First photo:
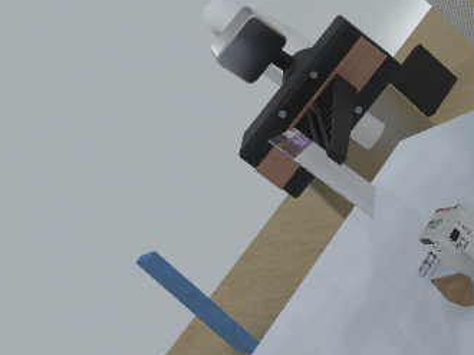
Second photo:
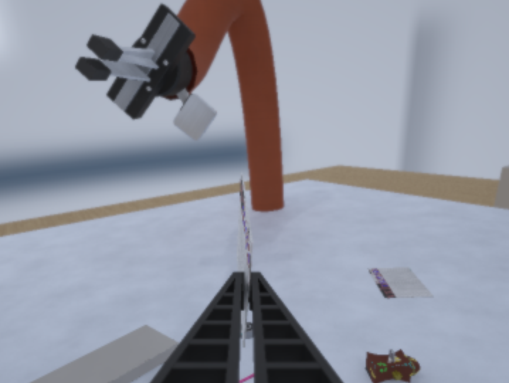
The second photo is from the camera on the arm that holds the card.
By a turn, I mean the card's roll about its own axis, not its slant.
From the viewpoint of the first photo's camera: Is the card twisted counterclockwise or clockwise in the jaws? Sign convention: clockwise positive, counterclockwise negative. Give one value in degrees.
-3

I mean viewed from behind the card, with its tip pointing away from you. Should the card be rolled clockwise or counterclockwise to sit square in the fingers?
Counterclockwise

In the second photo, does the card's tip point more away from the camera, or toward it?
Away

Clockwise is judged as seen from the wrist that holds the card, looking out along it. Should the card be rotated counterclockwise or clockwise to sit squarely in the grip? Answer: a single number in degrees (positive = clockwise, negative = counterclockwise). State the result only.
-3

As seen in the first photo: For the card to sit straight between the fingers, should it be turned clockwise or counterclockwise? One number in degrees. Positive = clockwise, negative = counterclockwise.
3
